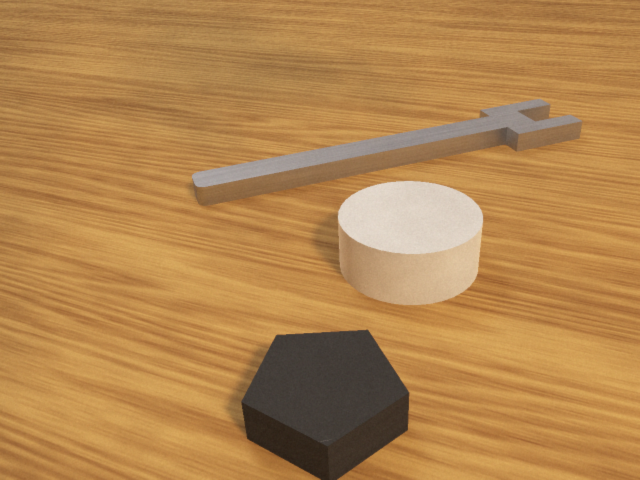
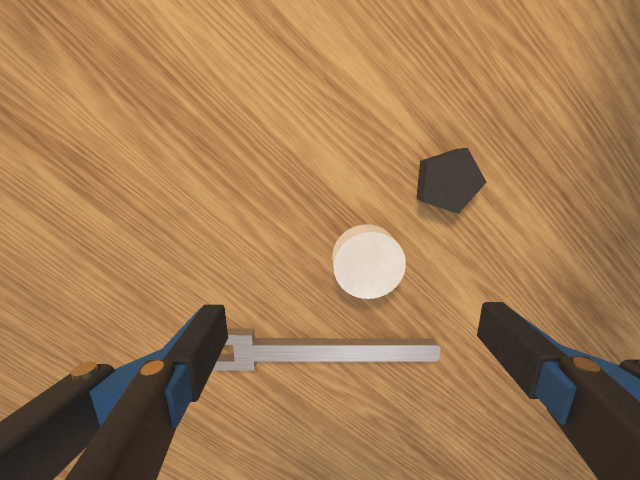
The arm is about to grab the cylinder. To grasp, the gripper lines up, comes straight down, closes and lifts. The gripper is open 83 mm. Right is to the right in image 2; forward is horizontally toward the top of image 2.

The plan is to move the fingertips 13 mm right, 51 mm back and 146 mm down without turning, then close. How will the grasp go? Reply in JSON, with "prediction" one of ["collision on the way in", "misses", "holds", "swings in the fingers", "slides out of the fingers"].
{"prediction": "collision on the way in"}

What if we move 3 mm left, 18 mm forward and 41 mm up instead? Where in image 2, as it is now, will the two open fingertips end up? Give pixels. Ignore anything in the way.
[128, 363] and [597, 359]
